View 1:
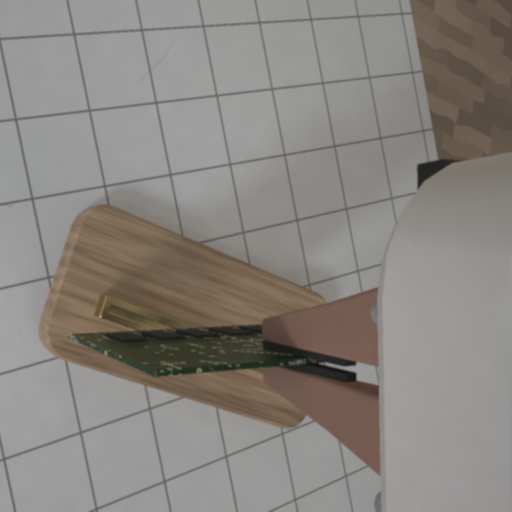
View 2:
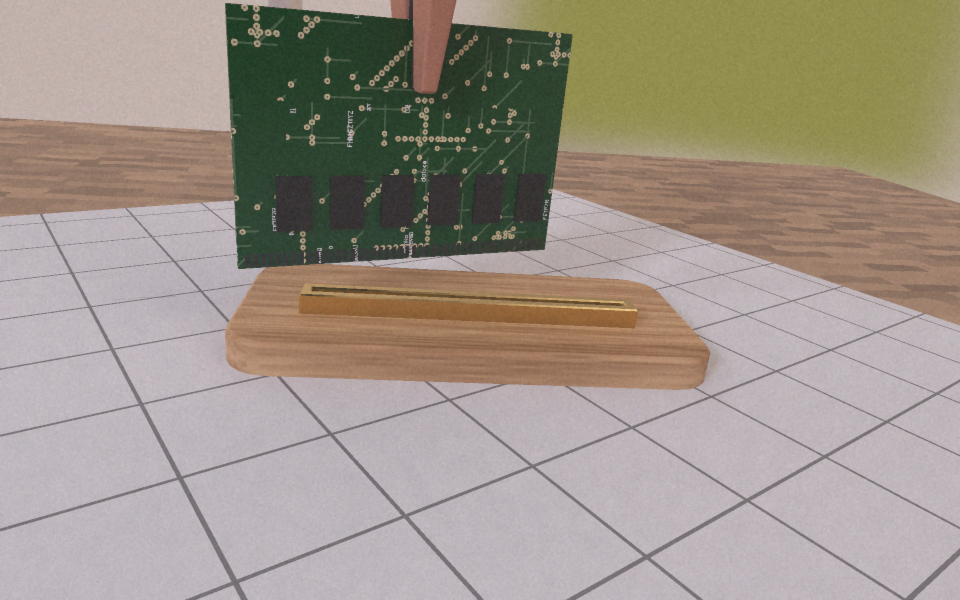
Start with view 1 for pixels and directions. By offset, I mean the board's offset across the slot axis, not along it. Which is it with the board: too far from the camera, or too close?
Too close to the camera, 20.3 mm.
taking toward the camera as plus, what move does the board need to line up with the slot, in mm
-20.3 mm
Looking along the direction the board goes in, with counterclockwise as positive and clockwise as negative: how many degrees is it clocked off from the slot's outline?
20°
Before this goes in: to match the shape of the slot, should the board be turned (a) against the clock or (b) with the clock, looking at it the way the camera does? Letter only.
b
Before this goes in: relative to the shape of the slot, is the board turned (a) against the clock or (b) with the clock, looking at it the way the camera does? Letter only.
a
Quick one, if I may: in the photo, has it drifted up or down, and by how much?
Up, 2.6 mm
